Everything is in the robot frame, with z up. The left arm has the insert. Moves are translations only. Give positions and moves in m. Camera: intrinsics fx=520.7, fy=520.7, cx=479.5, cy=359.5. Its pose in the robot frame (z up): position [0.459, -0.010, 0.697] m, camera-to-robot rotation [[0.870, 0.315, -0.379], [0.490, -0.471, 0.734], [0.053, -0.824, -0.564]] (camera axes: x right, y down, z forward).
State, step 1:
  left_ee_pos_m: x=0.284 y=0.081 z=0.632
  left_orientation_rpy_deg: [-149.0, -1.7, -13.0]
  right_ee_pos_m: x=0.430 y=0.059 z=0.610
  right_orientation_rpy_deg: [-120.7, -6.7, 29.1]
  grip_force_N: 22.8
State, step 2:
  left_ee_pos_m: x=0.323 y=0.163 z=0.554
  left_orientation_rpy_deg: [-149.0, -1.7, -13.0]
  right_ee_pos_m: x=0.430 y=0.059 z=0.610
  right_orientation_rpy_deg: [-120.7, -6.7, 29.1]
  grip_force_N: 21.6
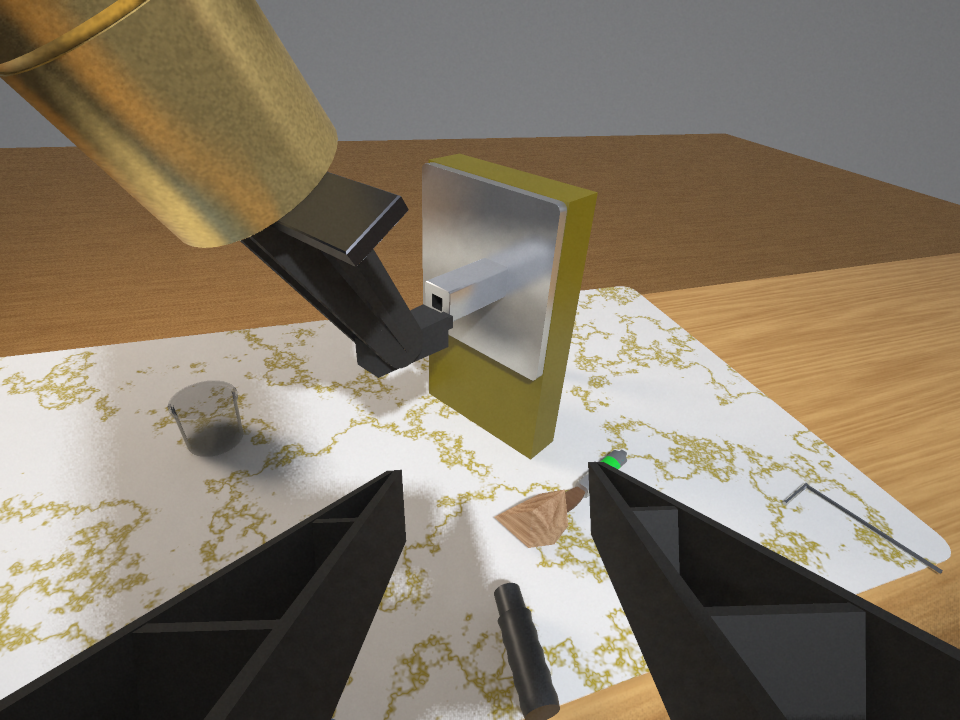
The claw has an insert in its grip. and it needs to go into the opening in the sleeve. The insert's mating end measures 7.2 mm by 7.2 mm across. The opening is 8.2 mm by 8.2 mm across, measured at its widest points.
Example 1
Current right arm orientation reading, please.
[-120.7, -6.7, 29.1]
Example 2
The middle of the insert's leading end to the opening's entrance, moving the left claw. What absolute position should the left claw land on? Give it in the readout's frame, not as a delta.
x=0.314 y=0.165 z=0.560
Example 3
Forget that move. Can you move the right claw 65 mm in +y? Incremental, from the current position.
x=0.000 y=0.065 z=0.000
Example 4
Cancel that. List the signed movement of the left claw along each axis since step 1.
x=0.039 y=0.082 z=-0.078
